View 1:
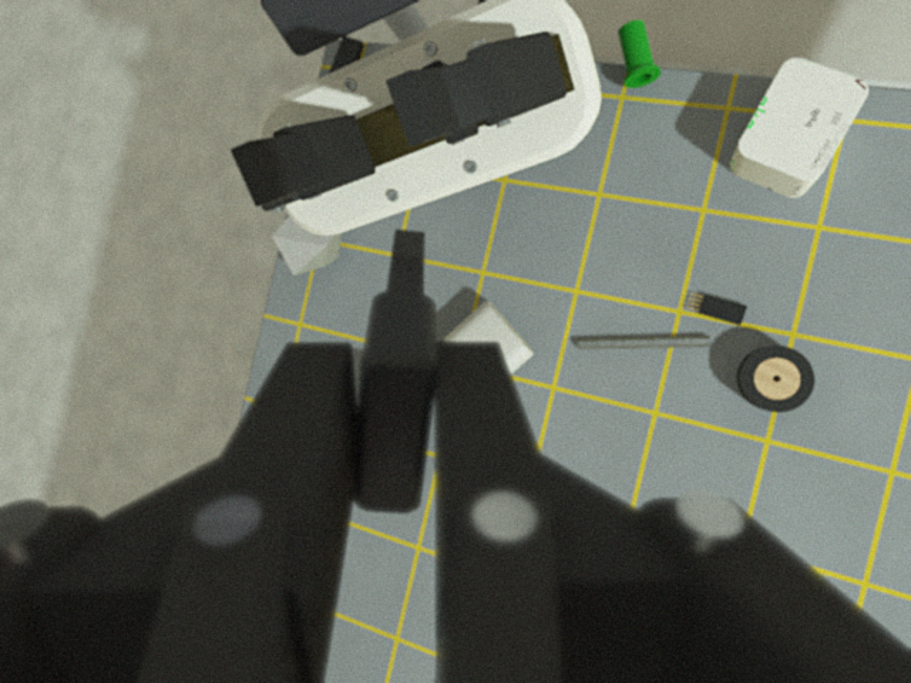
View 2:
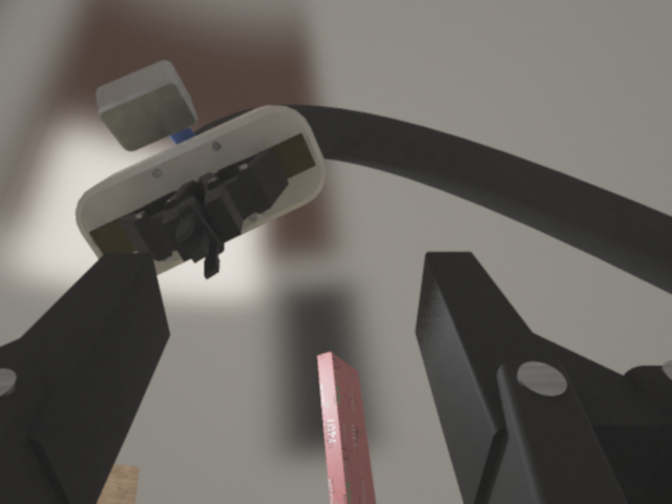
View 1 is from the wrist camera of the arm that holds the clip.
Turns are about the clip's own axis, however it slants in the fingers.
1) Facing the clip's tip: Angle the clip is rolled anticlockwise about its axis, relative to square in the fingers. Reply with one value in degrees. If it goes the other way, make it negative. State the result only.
+6
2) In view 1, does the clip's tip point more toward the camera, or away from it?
away
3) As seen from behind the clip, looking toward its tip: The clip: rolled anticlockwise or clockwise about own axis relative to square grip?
clockwise
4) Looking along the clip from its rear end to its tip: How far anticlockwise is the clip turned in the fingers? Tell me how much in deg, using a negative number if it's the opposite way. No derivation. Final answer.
-6
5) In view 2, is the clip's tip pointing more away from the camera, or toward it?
toward
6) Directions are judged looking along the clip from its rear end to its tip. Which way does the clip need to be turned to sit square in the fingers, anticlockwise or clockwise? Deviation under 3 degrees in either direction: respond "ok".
anticlockwise
